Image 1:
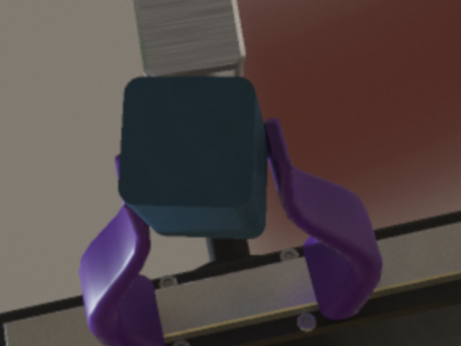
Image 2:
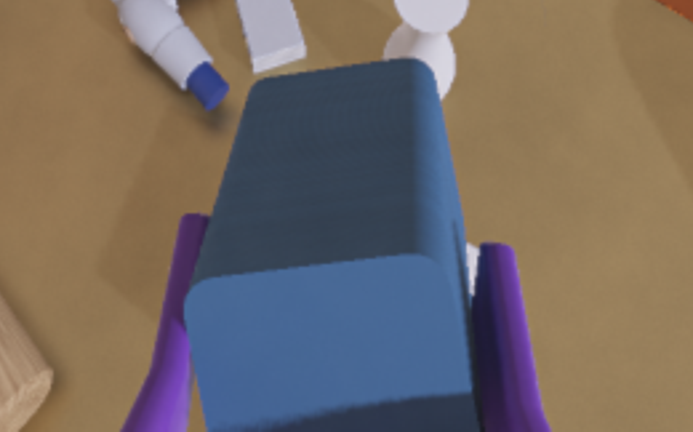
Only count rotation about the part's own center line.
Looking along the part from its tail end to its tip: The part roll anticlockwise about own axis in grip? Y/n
yes
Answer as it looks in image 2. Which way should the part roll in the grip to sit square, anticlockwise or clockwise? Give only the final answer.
clockwise
